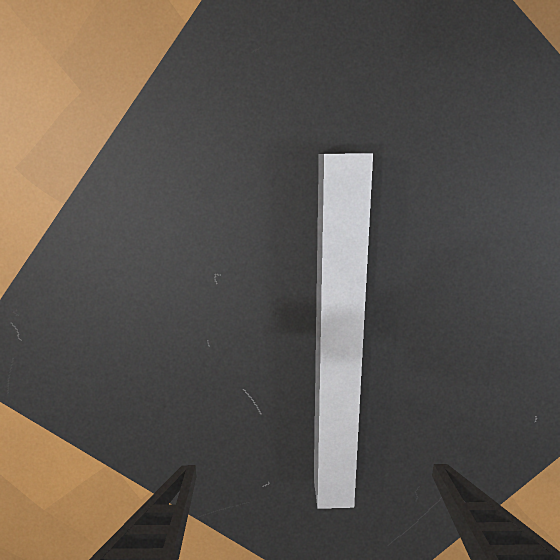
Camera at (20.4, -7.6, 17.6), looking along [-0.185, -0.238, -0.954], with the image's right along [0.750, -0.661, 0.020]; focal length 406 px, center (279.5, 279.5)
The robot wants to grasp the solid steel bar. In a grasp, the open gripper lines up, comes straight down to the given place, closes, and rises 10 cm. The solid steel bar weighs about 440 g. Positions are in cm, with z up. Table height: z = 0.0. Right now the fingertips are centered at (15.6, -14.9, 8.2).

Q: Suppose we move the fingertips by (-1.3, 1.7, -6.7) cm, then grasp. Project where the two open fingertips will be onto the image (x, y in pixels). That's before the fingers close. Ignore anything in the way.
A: (174, 348) and (329, 348)

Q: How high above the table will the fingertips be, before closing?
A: 1.4 cm

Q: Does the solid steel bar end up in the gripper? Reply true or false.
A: false

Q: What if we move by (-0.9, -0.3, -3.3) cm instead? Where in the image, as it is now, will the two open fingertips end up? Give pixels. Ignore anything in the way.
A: (200, 421) and (383, 420)
